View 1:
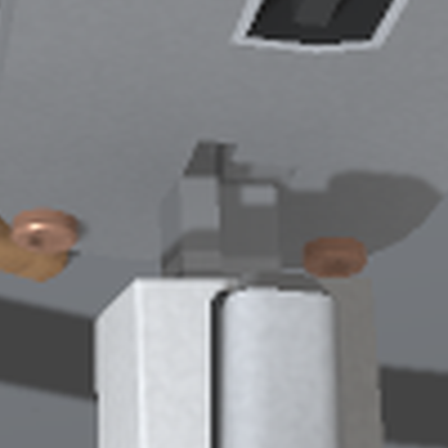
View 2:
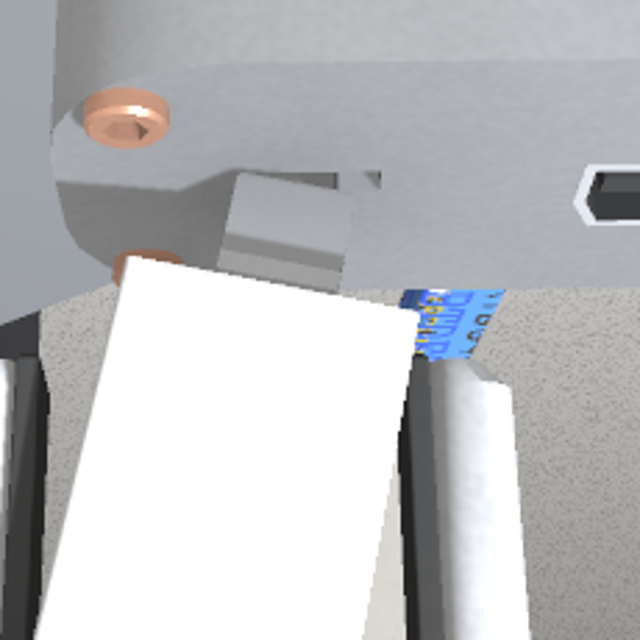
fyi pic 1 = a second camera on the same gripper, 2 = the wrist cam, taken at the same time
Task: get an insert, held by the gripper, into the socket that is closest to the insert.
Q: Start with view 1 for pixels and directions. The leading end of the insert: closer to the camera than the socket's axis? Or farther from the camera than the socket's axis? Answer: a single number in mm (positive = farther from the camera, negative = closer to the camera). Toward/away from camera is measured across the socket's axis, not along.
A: 1.3

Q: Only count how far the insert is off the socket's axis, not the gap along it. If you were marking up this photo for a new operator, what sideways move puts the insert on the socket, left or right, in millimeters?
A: Right, 1.5 mm

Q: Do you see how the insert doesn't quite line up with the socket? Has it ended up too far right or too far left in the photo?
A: It's ended up too far left.

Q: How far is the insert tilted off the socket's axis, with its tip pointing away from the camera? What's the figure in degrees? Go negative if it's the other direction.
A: -13

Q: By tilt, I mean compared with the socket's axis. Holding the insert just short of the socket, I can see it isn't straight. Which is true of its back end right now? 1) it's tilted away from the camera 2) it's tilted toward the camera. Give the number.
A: 1

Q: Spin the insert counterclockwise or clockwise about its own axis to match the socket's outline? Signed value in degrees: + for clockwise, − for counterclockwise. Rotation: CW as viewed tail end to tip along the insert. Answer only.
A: 0

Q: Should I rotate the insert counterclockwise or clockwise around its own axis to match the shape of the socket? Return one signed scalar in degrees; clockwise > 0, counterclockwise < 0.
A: 0
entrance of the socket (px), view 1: (240, 171)
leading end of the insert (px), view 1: (220, 188)
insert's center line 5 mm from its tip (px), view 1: (223, 253)
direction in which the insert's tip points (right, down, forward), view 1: [-0.05, -0.97, 0.24]
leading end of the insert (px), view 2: (296, 202)
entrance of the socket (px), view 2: (318, 198)
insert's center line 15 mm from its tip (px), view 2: (251, 414)
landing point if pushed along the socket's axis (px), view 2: (296, 191)
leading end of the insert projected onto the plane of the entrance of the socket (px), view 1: (220, 178)
